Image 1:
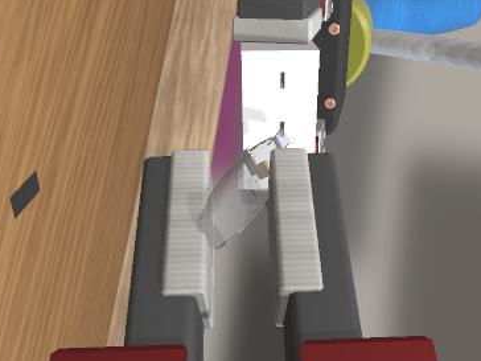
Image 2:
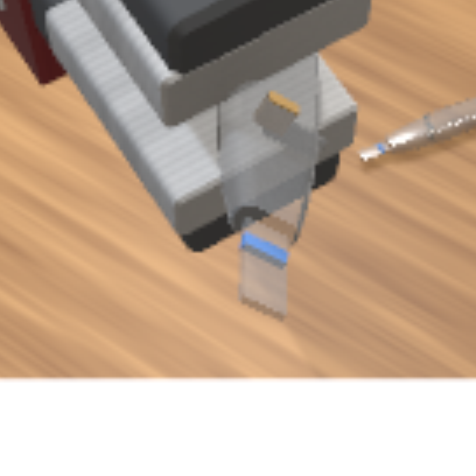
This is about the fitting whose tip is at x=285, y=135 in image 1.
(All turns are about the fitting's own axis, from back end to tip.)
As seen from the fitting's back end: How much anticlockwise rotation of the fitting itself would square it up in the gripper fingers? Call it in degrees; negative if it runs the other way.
-30.2

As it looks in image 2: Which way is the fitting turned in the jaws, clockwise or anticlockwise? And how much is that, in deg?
clockwise, 30.2 degrees

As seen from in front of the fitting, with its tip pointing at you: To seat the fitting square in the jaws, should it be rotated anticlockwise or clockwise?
anticlockwise

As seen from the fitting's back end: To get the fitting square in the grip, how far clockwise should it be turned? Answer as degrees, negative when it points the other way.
+30.2
